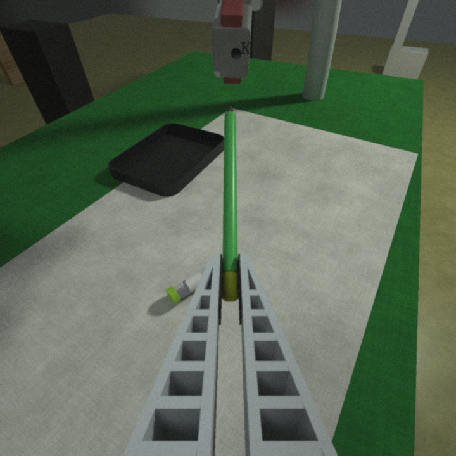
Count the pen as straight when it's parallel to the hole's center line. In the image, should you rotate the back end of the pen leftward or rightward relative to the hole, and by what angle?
Leftward, 5°

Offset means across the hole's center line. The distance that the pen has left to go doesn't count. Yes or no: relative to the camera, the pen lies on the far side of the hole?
Yes
